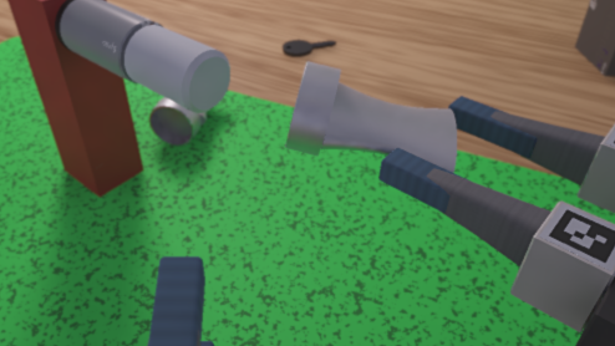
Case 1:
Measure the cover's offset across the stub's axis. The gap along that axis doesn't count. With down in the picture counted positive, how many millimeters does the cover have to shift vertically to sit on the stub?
5.4 mm

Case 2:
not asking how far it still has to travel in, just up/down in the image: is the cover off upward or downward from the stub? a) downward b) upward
b

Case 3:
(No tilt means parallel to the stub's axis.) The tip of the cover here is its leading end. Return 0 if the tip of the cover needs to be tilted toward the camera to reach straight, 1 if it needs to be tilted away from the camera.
1

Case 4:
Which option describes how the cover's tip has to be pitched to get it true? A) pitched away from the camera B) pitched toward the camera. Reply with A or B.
A

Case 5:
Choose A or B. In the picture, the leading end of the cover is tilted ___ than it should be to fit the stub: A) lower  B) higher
A

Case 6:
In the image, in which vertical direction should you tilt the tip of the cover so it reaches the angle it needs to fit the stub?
Up
